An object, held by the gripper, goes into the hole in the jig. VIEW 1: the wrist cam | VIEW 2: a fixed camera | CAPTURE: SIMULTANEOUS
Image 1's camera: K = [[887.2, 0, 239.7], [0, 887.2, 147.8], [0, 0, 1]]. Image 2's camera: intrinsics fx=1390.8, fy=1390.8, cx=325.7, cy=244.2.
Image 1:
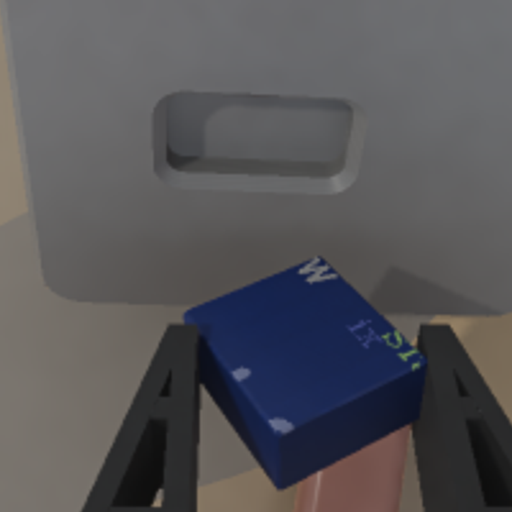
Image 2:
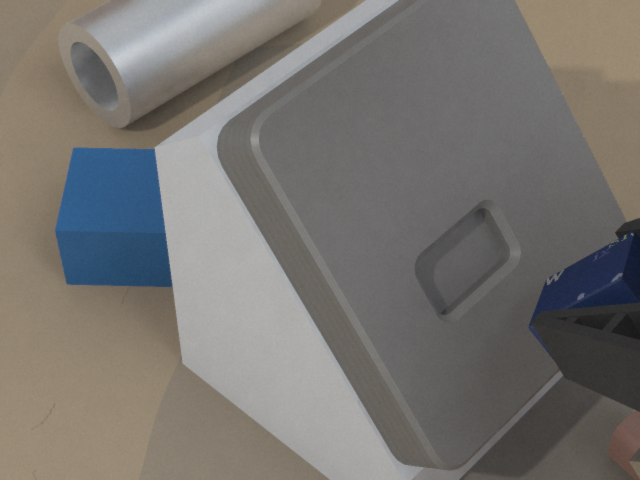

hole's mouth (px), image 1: (258, 145)
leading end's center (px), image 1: (254, 309)
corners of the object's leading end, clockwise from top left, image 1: (181, 310), (320, 253), (320, 308), (187, 366)
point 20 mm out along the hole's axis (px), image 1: (260, 257)
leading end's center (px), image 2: (550, 319)
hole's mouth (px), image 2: (469, 260)
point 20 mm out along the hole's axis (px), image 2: (532, 255)
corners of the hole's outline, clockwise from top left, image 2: (416, 266), (490, 202), (518, 255), (447, 319)
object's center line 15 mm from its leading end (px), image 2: (610, 288)
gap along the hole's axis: 14.7 mm
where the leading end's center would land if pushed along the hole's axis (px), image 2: (504, 320)
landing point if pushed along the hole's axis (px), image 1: (253, 229)

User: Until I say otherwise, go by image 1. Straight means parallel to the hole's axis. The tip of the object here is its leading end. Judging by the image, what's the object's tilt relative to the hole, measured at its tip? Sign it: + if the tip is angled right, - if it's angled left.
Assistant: -29.8°

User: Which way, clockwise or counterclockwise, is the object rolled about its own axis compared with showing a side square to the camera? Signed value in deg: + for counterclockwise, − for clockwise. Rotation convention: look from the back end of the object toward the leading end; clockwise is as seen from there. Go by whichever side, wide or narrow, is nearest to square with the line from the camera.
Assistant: -27.7

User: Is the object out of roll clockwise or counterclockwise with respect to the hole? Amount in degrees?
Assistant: 3.2 degrees counterclockwise

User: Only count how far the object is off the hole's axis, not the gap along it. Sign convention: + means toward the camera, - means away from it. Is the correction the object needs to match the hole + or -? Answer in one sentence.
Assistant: The correction is +.

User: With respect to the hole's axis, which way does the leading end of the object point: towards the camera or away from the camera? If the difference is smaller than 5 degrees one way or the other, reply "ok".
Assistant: away

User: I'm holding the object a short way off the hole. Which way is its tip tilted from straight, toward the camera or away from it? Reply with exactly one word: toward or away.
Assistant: away

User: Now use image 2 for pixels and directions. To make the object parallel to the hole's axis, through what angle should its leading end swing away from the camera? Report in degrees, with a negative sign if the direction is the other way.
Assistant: 20.3

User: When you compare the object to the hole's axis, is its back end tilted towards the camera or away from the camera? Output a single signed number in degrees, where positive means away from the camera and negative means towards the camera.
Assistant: 20.3
